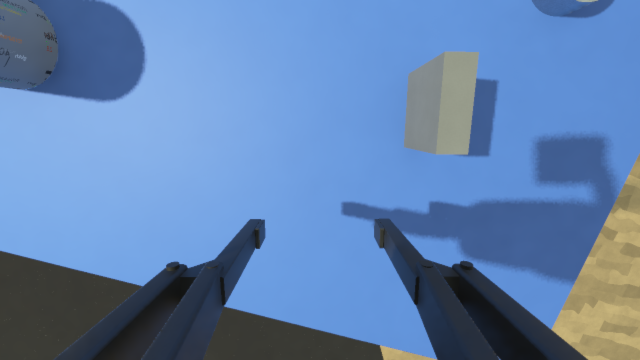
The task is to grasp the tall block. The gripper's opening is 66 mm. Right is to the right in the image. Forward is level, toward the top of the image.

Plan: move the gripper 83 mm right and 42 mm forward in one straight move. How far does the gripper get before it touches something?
All the way

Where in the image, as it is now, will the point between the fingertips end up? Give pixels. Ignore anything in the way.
(462, 159)

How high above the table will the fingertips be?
85 mm

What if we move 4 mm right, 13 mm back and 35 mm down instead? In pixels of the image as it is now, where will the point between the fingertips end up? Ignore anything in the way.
(325, 227)

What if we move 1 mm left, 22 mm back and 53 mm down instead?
(318, 229)
